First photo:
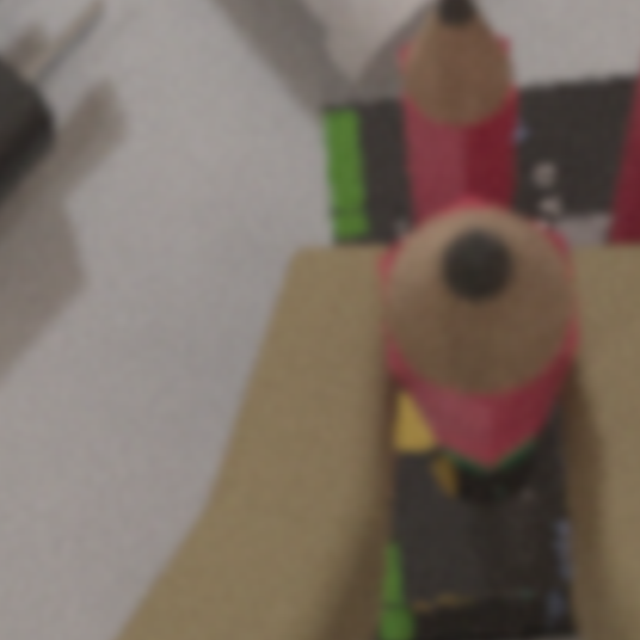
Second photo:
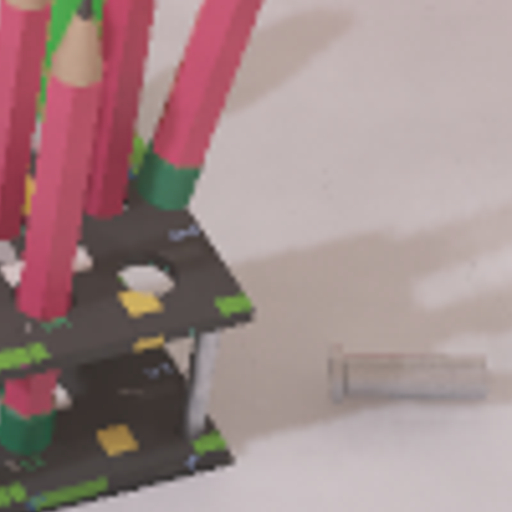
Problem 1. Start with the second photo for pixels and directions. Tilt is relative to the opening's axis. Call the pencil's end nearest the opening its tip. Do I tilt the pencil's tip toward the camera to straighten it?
No.
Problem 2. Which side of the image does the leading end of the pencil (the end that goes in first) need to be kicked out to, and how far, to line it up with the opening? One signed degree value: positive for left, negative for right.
-8°
